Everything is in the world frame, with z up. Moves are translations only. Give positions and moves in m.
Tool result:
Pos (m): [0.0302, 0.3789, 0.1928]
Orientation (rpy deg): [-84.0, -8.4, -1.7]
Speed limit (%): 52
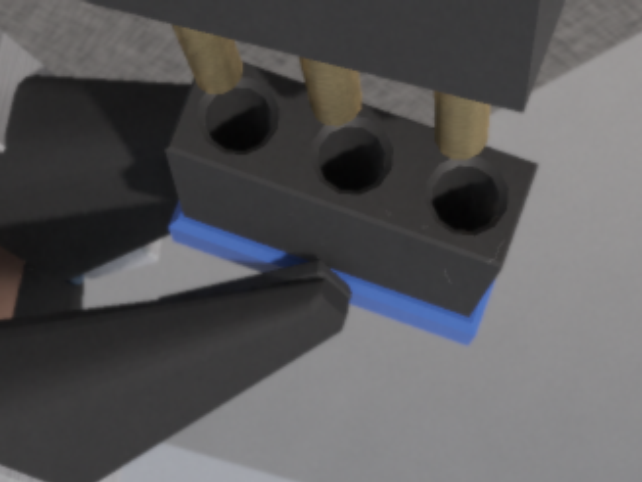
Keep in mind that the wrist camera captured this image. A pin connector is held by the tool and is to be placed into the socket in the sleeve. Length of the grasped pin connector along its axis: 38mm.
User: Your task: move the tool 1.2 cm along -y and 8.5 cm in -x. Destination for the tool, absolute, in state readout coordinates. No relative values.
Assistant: [-0.0548, 0.3669, 0.1928]
